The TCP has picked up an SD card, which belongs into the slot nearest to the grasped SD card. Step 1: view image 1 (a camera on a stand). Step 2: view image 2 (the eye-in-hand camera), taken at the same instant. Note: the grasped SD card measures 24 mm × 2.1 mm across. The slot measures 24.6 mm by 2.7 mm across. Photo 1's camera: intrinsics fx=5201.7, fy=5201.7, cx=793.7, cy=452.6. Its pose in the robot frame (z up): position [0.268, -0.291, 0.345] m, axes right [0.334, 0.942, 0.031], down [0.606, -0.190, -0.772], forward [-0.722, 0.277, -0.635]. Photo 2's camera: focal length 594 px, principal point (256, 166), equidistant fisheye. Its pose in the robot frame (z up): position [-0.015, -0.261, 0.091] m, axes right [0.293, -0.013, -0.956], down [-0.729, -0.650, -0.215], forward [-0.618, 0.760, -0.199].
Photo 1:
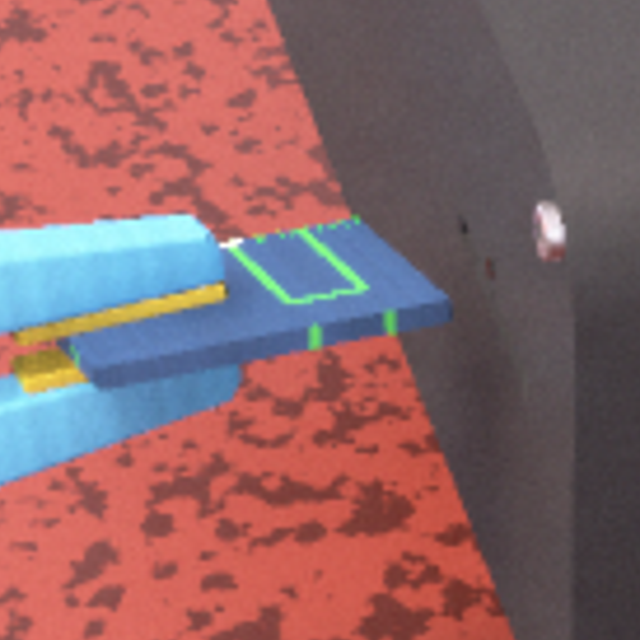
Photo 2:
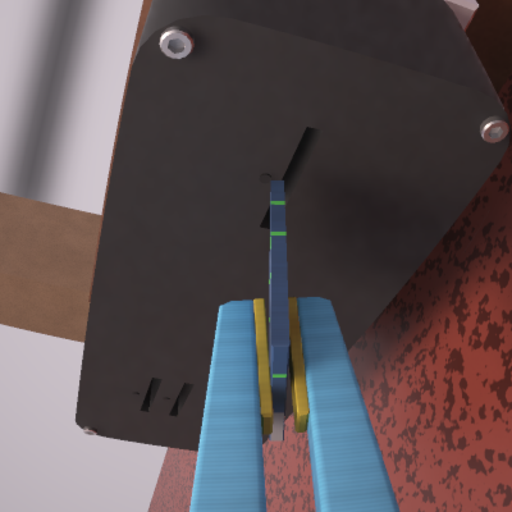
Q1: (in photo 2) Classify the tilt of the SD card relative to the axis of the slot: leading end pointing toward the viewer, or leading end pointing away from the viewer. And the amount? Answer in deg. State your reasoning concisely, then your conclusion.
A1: If it were straight, the SD card would be seen about 50° from end-on
It's seen about 43° from end-on
Its tail end leans 50 - 43 = 7° toward the viewer, so its leading end points away from the viewer
So: 7° away
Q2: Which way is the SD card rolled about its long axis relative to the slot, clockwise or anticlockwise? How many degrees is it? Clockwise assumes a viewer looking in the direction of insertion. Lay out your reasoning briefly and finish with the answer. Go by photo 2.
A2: Across its leading end, its midline runs from (269, 236) to (282, 236)
Matched to the slot, that would run from (270, 234) to (282, 237)
So it's rolled about 18° anticlockwise
So: 18° anticlockwise
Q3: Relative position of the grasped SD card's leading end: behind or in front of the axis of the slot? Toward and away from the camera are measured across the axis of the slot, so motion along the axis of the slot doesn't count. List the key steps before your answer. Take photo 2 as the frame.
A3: Photo 2: leading end at (276, 236), slot at (288, 182)
Photo 1: leading end at (405, 268), slot at (493, 304)
Let g be the gap along the axis, d the offset away from photo 2's camera, and s the offset to the right in photo 2
s ≈ -2.5 mm
In photo 2 it looks 8.9 mm out along the axis: 0.7 g + 0.71 d + 0.01 s = 8.9
In photo 1 it looks 7.2 mm out along the axis: 0.98 g + 0.18 d + 0.06 s = 7.2
Solving: g = 6.3 mm, d = 6.3 mm
So: behind
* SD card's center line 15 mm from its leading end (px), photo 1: (243, 299)
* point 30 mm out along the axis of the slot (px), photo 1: (155, 357)
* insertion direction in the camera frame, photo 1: [0.96, -0.16, 0.24]
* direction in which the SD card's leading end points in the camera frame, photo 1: [0.91, -0.19, 0.36]
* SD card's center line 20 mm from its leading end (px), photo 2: (277, 329)
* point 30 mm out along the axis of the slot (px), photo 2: (296, 339)
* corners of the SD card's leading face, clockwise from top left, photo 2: (270, 179), (284, 179), (280, 284), (269, 284)
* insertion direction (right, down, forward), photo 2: [0.00, -0.68, 0.73]
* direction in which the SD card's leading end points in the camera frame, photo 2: [0.01, -0.58, 0.81]
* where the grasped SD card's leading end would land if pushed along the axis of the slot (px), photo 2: (275, 208)
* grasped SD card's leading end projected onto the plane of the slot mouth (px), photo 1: (474, 257)
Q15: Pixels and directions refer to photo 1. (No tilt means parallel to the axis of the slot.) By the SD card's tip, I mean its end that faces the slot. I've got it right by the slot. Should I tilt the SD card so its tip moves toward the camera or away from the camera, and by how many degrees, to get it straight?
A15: Tip toward the camera, 7°
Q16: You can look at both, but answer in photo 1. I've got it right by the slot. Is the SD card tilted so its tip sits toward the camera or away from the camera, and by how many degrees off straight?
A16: Tip away from the camera, 7°
